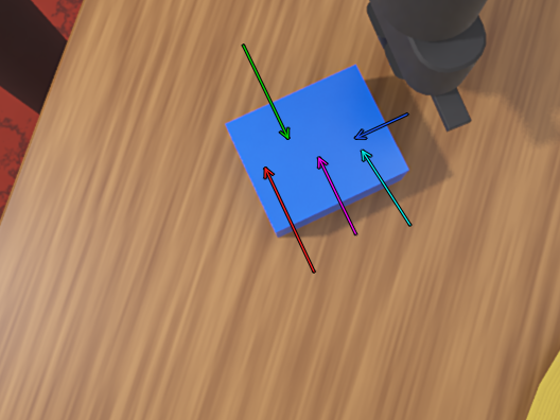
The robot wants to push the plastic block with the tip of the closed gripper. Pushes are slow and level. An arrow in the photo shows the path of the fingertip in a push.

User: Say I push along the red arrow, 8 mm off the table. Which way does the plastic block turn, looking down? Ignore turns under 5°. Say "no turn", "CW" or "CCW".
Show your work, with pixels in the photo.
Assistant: The push goes from [313, 271] to [265, 168].
In the photo, it goes mostly up.
The center of mass is at [315, 153].
The push's line passes left of the center of mass.
Pushing up, left of the center of mass, turns it clockwise.
Answer: CW
